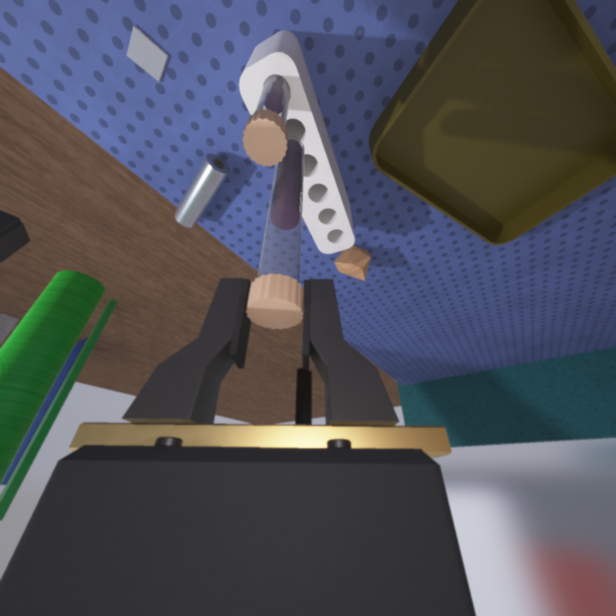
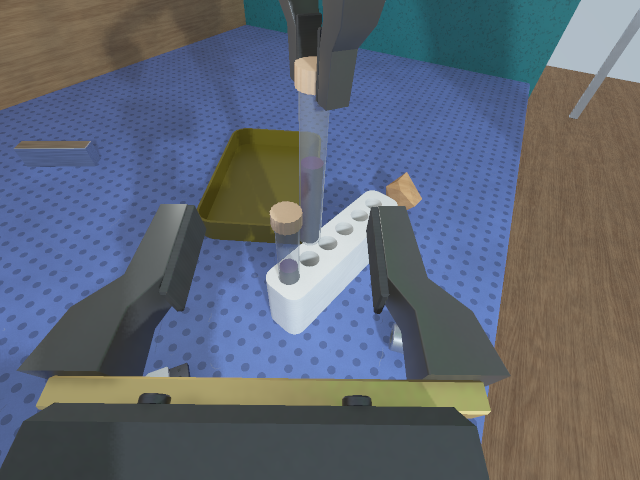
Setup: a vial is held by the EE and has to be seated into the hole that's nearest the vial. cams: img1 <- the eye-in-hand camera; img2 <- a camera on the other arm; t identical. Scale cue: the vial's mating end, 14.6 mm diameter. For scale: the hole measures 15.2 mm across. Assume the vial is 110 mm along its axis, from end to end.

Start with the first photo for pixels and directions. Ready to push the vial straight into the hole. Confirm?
Yes. It's lined up and straight, so slide it straight in.

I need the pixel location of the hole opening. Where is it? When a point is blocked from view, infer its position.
(293, 132)

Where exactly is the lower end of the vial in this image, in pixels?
(291, 149)

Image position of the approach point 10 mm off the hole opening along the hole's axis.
(292, 140)

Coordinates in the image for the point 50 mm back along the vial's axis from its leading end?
(286, 203)

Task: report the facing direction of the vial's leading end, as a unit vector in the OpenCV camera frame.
[0.01, -0.82, 0.57]

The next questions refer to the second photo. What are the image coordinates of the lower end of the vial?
(309, 238)

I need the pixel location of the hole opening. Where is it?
(309, 258)

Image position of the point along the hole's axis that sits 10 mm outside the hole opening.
(309, 249)

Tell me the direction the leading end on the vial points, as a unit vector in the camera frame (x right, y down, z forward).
[-0.05, 0.67, 0.74]

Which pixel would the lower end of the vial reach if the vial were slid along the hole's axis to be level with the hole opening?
(309, 258)

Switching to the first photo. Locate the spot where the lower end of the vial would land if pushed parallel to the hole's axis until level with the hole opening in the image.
(293, 132)
